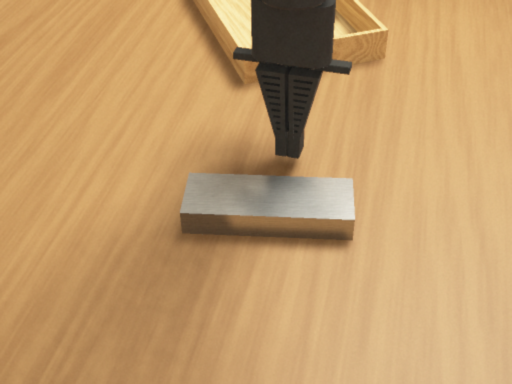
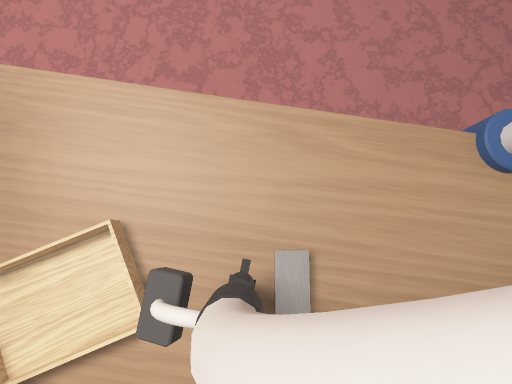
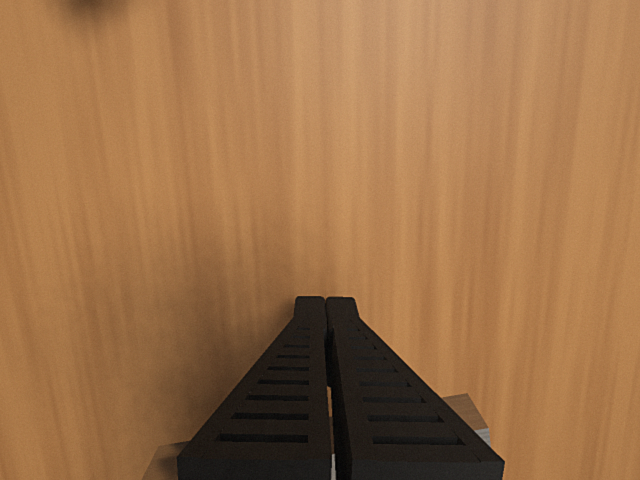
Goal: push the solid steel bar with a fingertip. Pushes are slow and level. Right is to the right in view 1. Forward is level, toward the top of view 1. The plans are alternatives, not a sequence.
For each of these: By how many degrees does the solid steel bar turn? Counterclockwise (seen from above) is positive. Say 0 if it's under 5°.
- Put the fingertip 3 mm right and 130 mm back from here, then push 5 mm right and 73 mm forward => 34
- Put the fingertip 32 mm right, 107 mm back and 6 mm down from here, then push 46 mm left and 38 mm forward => 15
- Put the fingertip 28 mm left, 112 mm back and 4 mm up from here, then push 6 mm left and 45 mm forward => -23
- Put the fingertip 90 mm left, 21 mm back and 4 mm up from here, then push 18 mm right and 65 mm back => 30
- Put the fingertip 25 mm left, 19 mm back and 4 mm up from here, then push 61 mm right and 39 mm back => -14
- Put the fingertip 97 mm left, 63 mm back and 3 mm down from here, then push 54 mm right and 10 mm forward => -13
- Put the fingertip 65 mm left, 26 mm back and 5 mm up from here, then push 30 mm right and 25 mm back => 15
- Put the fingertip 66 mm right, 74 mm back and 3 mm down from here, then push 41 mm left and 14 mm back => -14
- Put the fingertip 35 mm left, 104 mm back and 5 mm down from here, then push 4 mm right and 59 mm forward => -39
